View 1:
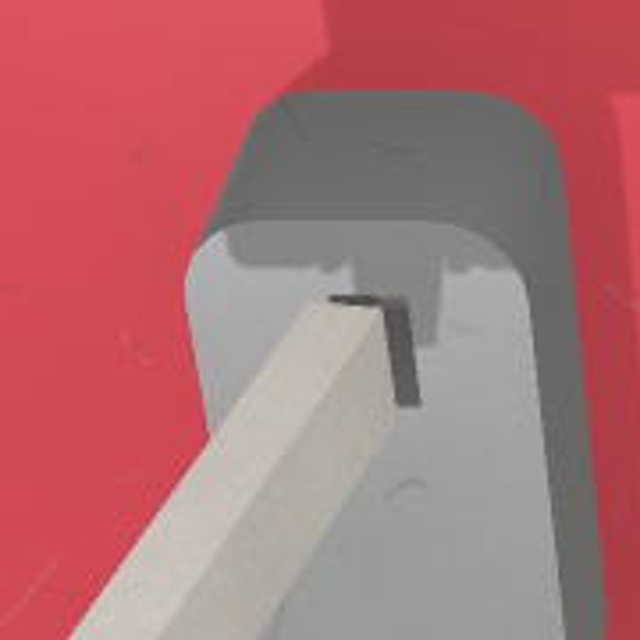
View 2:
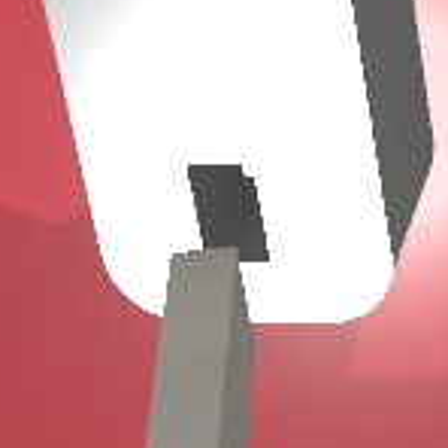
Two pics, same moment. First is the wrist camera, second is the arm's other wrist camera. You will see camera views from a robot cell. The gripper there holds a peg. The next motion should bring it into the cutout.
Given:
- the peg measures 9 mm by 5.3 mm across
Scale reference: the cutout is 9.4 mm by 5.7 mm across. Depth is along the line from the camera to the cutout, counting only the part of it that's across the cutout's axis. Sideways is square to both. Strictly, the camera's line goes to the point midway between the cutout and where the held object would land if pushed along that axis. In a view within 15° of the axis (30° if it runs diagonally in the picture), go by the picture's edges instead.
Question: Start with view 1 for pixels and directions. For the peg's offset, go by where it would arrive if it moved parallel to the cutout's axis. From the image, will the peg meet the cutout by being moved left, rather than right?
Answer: No
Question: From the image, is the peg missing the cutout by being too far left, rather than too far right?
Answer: Yes
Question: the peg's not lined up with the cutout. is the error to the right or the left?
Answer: to the left
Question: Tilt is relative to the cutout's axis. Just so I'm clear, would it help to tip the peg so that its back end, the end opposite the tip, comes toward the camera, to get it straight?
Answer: Yes
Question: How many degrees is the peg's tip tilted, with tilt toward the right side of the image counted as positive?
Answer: 9°
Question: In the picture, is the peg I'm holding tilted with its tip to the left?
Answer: No
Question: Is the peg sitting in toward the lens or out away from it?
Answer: in
